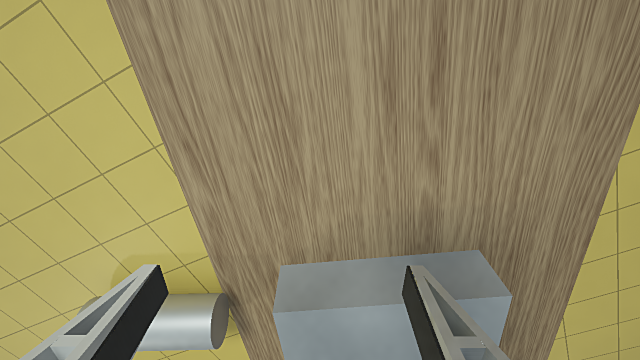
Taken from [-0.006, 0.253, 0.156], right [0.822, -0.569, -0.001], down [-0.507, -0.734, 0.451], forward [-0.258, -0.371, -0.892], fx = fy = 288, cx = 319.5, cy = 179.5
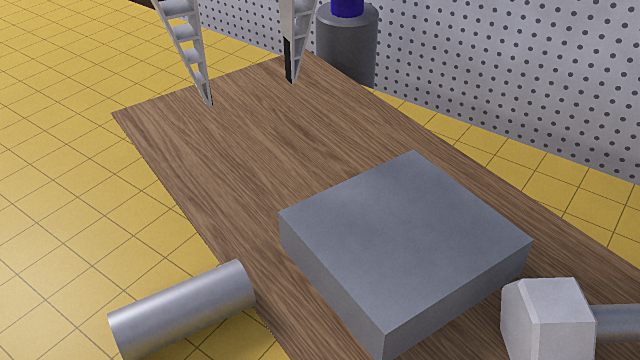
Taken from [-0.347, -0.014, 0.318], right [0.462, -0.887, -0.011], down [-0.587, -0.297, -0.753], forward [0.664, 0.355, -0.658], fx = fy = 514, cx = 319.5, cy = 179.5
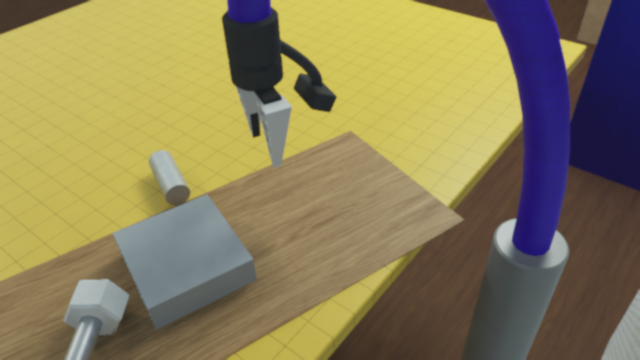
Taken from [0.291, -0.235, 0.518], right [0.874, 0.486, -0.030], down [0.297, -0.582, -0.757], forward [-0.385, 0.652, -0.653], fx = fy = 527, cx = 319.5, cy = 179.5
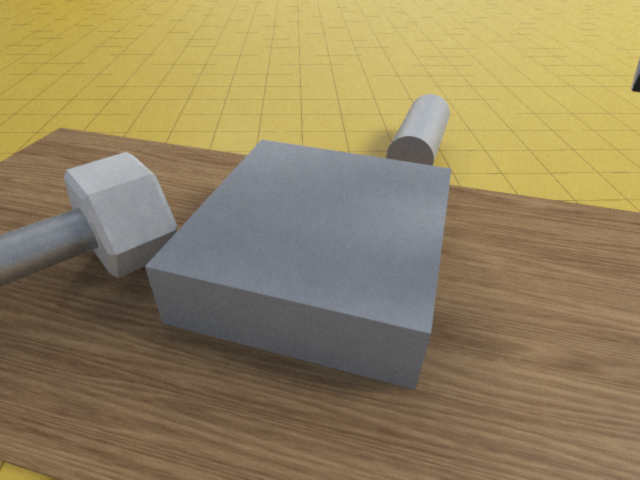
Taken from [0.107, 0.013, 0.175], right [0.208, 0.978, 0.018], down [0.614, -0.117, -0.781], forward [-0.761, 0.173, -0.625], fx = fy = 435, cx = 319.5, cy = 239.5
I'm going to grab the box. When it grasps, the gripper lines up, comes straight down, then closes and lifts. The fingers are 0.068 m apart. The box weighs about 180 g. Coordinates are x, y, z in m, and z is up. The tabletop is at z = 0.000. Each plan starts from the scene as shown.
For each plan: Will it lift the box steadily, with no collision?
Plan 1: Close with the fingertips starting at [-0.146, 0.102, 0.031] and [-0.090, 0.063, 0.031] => No
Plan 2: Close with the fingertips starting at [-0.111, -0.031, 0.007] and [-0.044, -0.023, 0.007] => No
